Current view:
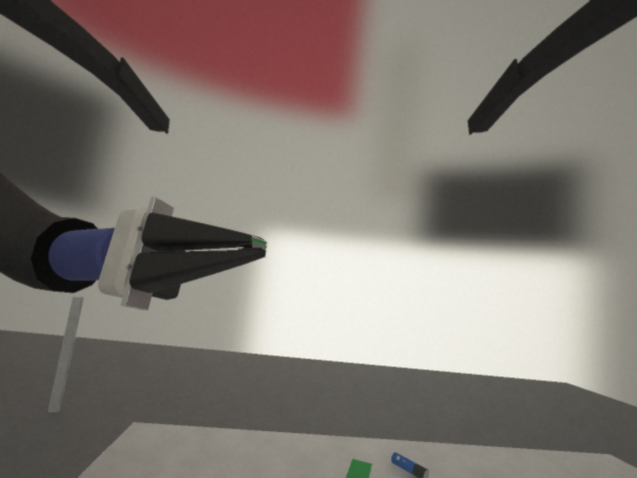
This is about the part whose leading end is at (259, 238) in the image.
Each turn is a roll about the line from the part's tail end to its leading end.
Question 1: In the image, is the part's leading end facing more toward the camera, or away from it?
Toward
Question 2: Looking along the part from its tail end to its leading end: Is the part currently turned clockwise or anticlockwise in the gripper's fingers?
Anticlockwise
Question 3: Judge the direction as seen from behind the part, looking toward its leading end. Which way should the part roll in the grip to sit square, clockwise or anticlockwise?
Clockwise
